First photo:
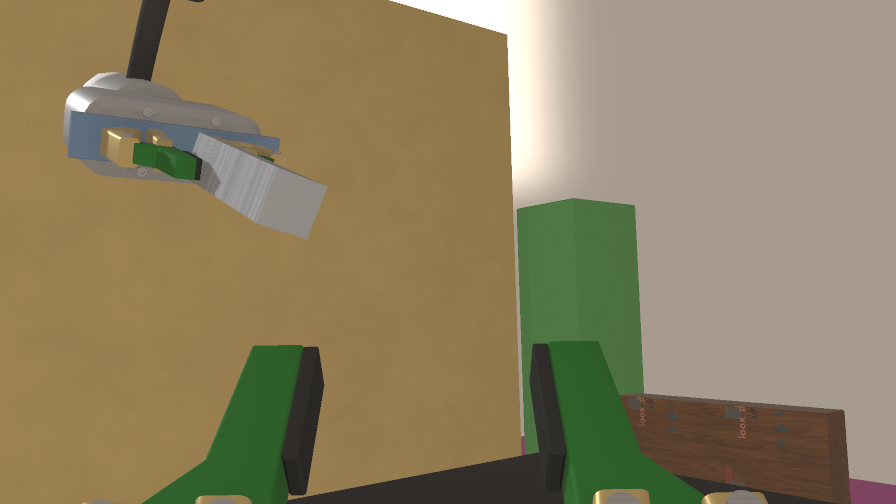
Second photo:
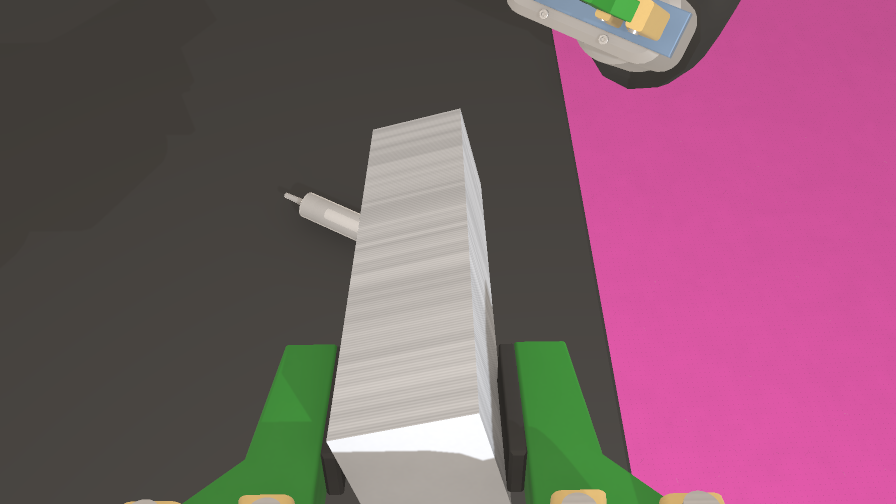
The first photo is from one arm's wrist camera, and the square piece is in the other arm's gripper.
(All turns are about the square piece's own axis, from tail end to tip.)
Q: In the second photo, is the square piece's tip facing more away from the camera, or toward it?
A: Away
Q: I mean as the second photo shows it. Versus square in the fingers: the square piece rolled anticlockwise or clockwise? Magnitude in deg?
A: Anticlockwise, 14°
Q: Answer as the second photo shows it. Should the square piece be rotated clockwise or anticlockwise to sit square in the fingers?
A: Clockwise
